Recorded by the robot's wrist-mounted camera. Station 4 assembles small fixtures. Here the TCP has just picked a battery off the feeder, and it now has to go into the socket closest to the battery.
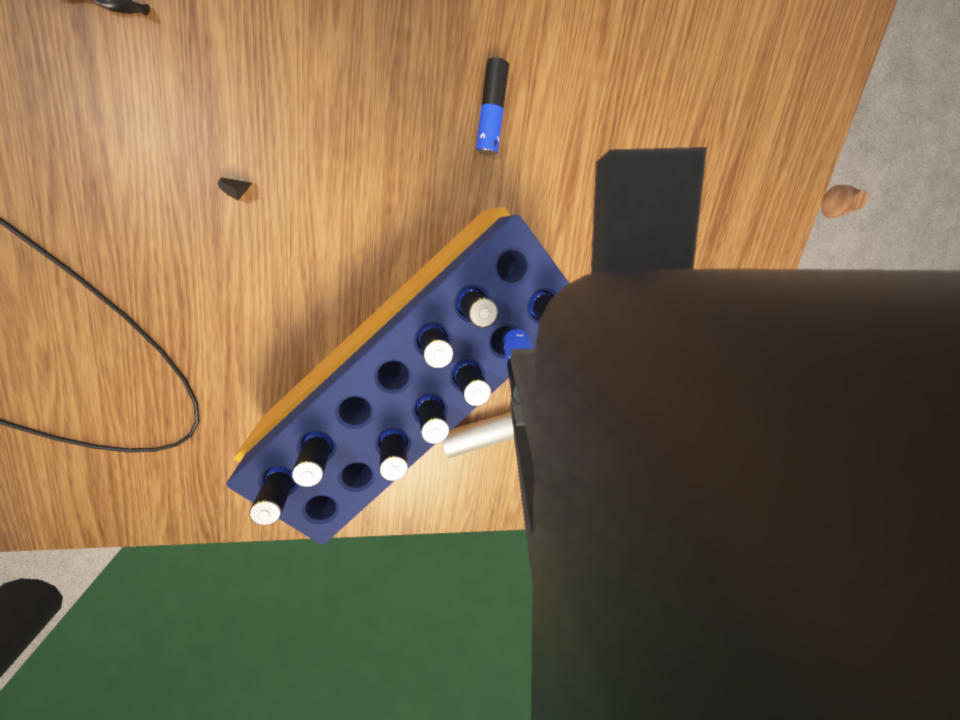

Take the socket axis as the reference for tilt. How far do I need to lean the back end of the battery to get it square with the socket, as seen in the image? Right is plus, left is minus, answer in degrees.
12°
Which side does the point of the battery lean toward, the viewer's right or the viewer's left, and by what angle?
The viewer's right, 12°
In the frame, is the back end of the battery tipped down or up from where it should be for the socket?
down
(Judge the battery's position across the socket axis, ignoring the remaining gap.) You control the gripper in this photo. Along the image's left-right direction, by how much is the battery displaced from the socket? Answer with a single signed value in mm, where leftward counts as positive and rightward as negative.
-3.6 mm
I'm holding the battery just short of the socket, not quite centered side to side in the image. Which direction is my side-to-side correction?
Leftward.
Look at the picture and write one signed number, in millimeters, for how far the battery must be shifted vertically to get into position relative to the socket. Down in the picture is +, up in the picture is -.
+2.4 mm
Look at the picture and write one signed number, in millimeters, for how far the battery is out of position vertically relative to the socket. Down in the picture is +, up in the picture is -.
-2.4 mm
